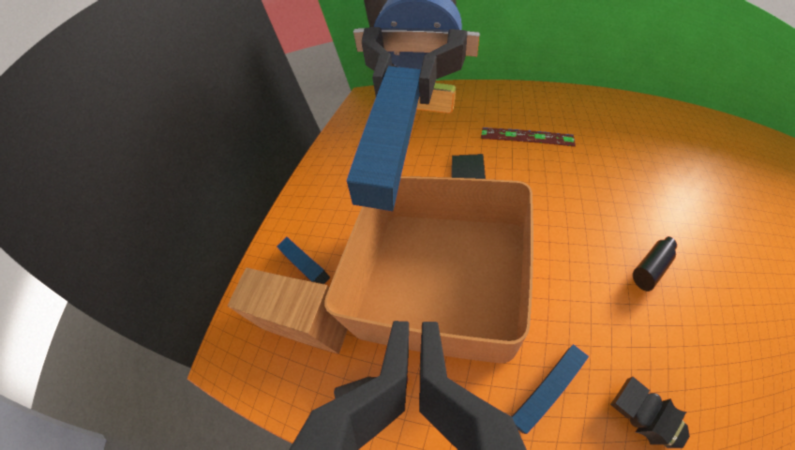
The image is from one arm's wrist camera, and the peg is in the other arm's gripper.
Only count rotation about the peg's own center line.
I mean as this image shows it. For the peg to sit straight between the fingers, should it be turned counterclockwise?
Yes
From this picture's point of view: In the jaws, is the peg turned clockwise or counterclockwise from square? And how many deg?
Clockwise, 5°
